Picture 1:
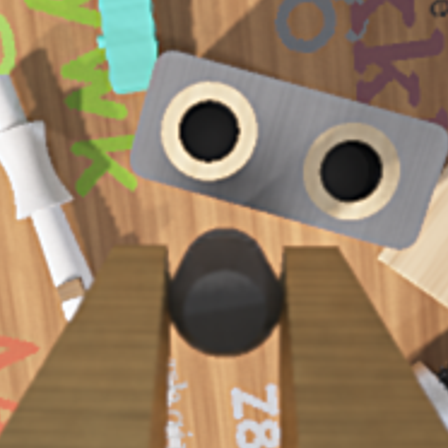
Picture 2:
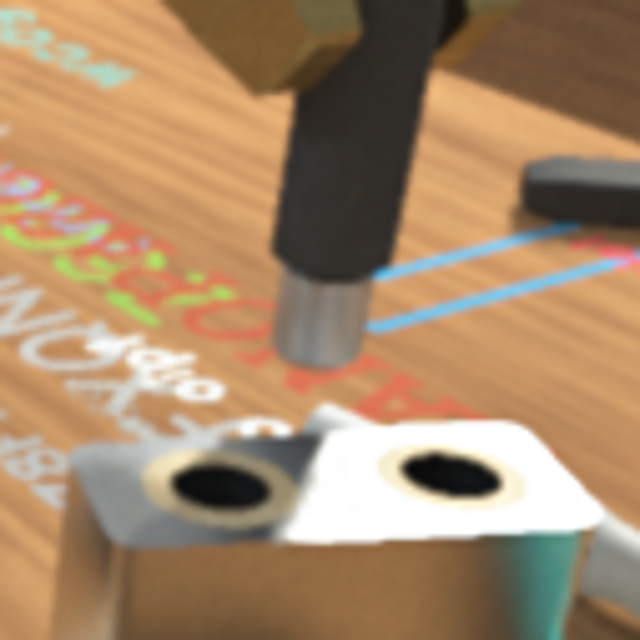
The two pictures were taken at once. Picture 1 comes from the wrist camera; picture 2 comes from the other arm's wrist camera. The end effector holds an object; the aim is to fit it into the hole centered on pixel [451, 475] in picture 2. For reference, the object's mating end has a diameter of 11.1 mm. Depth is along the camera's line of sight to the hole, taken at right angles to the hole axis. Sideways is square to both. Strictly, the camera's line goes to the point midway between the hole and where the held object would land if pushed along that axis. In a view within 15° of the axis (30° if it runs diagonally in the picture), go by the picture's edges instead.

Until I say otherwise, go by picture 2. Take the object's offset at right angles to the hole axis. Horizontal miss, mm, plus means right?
-18.1 mm

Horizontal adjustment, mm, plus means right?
18.1 mm

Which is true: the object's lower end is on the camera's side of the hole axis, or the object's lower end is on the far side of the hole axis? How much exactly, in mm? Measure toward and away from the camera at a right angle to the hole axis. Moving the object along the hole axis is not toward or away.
15.4 mm to the far side

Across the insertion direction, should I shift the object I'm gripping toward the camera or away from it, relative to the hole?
I should shift it toward the camera.
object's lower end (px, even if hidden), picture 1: (224, 261)
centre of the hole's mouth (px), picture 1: (209, 131)
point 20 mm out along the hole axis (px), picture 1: (206, 122)
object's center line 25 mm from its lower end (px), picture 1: (224, 280)
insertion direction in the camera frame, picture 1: [0.07, -0.17, 0.98]
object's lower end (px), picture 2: (312, 358)
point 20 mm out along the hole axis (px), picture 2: (488, 319)
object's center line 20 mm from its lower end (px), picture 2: (339, 206)
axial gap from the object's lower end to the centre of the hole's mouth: 4.8 mm
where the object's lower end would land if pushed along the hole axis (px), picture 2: (306, 392)
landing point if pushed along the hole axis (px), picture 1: (224, 258)
